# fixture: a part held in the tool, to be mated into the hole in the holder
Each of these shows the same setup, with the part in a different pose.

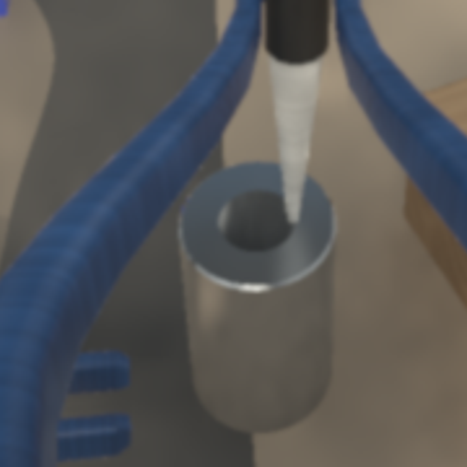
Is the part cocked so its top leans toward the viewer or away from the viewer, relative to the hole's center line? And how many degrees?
away, 4°
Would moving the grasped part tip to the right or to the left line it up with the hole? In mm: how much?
left, 6.1 mm
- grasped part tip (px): [293, 218]

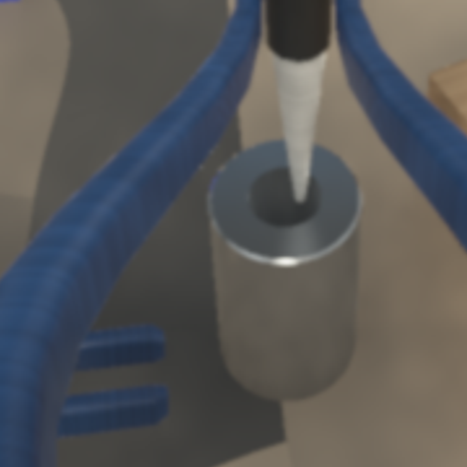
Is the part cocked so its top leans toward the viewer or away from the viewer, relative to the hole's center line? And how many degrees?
0°
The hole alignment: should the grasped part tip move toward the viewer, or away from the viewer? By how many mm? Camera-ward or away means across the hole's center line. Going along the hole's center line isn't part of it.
away, 0.6 mm
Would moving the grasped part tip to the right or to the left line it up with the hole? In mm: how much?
left, 2.6 mm
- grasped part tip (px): [300, 197]

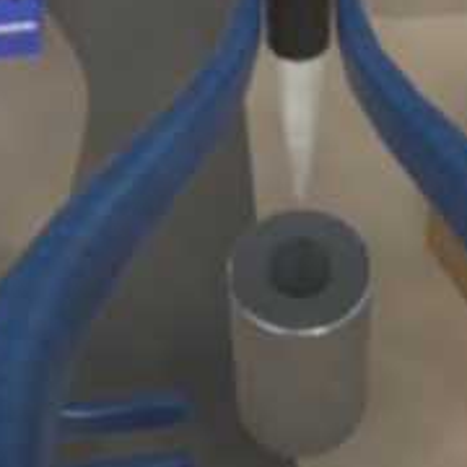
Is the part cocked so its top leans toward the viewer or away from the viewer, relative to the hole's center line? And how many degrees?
0°
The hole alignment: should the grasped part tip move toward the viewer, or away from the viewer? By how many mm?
0.0 mm
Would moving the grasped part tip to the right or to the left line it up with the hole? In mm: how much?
0.0 mm
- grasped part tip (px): [300, 197]

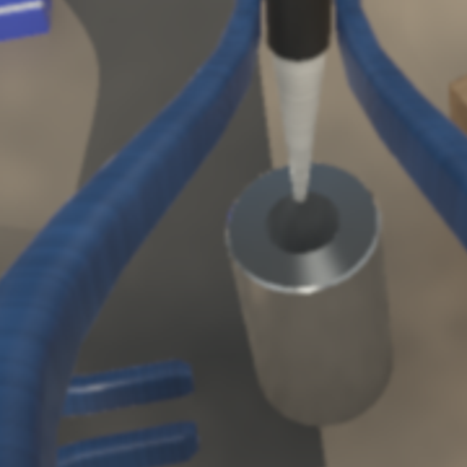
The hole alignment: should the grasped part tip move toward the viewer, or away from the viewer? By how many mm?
toward, 3.5 mm
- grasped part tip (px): [300, 197]

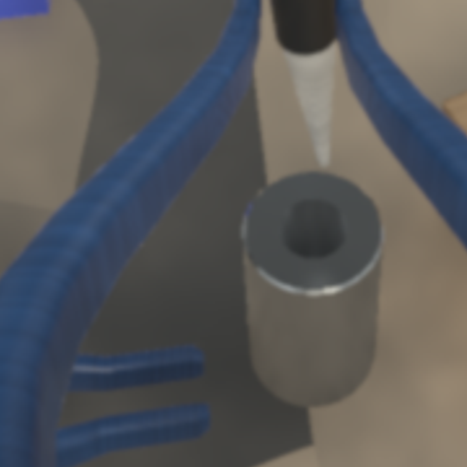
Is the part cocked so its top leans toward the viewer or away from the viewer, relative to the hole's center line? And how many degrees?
toward, 5°
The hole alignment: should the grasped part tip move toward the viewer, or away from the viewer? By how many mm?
toward, 1.0 mm
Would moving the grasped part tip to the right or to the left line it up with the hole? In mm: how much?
left, 1.9 mm
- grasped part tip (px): [324, 162]

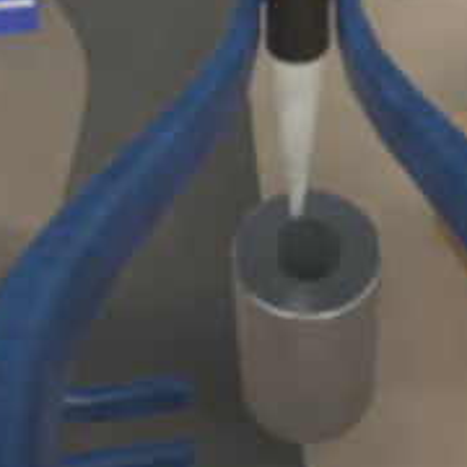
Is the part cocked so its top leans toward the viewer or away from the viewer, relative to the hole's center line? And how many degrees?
away, 5°
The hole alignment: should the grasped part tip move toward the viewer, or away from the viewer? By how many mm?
away, 0.8 mm
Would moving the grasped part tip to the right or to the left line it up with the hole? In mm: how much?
right, 1.9 mm
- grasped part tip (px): [296, 212]
